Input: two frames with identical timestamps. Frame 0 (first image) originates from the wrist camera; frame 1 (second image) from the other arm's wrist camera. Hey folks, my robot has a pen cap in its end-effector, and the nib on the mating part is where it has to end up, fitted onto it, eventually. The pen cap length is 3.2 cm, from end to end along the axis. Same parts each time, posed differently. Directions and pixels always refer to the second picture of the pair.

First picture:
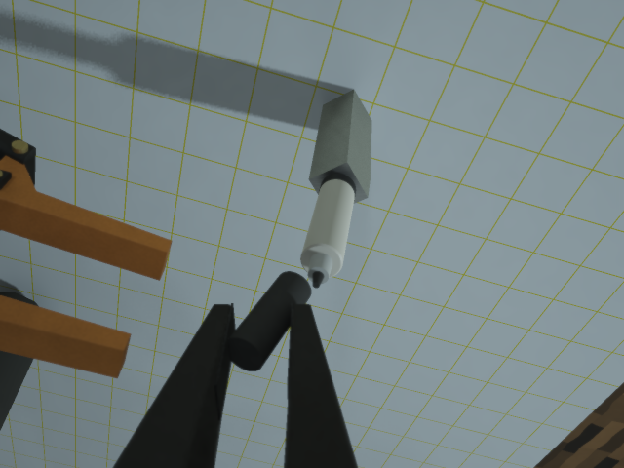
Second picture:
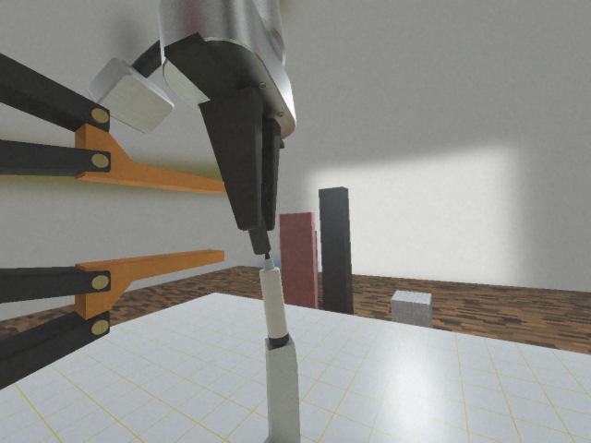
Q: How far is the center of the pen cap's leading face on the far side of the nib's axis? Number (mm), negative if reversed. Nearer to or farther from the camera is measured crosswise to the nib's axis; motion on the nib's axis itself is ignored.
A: -6
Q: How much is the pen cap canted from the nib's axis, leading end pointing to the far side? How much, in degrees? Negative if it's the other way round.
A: +14
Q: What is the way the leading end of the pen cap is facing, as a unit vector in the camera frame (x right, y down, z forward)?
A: [0.19, 0.94, 0.27]
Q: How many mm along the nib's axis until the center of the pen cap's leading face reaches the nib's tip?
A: 2 mm

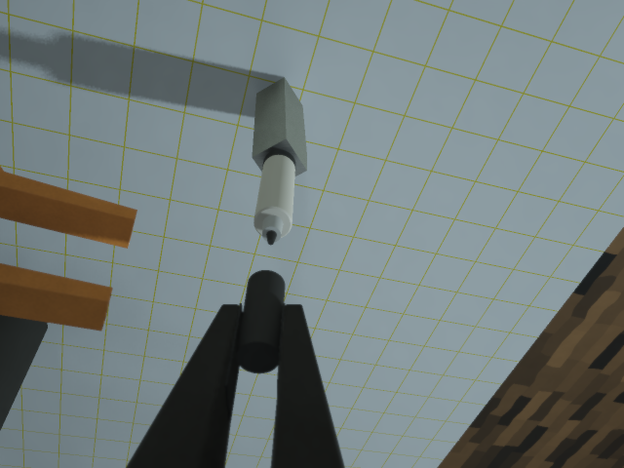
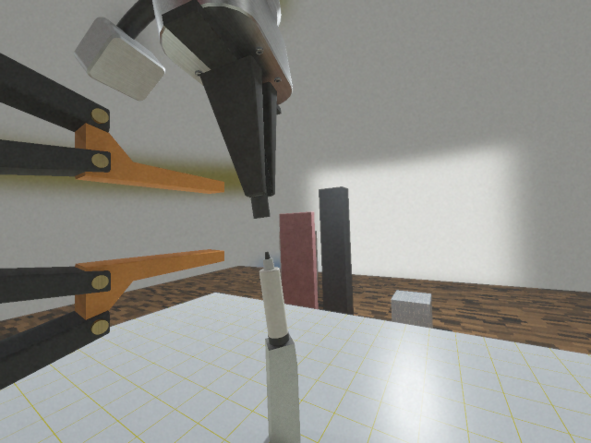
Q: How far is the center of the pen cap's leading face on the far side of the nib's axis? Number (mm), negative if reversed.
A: 0
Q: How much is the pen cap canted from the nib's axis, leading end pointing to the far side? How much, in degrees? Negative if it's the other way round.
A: 0
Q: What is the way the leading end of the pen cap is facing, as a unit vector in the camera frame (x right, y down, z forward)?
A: [0.14, 0.99, 0.01]
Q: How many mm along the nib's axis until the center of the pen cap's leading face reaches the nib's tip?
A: 24 mm

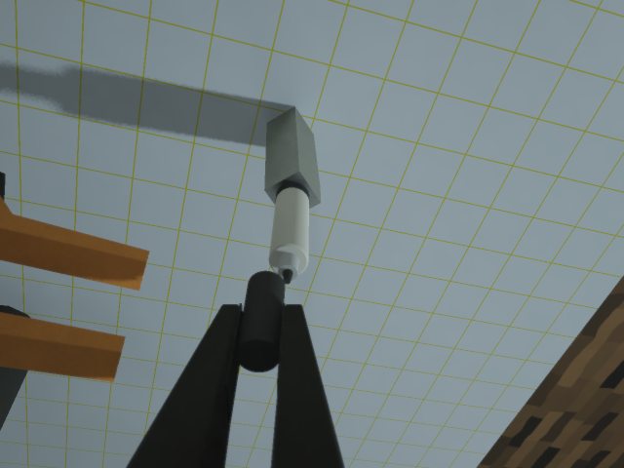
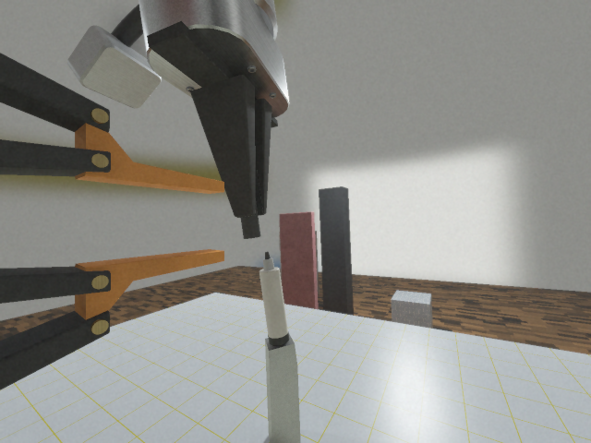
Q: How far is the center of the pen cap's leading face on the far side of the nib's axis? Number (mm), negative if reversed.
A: -3
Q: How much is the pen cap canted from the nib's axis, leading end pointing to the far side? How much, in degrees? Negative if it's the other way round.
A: 0
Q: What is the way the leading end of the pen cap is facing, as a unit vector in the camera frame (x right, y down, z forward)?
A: [0.14, 0.99, 0.01]
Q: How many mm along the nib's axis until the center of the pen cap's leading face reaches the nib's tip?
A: 11 mm
